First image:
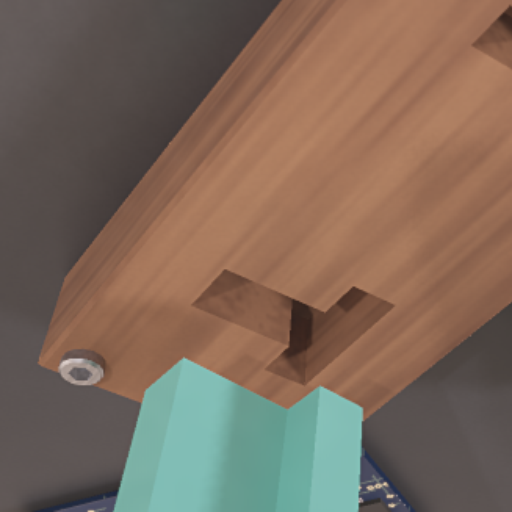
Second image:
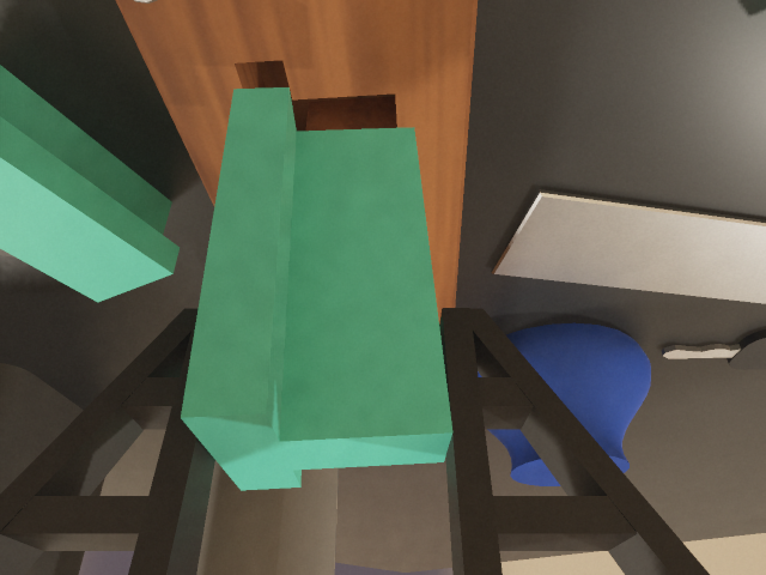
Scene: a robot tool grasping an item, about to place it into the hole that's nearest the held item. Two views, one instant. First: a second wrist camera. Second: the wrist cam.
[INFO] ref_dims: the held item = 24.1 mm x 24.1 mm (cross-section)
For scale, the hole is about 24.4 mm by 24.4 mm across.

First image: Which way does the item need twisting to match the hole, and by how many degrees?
Counterclockwise, 4°

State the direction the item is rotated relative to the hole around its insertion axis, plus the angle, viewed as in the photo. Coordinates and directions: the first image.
clockwise, 4°

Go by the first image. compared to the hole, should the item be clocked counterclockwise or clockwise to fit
counterclockwise

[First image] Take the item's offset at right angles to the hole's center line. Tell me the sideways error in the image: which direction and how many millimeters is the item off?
Left, 5 mm

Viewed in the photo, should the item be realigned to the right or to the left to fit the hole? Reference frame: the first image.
Right

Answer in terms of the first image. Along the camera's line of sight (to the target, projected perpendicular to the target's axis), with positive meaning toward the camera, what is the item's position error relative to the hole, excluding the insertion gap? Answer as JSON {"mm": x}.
{"mm": -3}

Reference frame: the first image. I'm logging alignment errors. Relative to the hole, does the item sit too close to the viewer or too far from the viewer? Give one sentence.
It sits too far from the viewer.

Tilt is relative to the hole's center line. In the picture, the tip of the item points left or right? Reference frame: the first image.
right
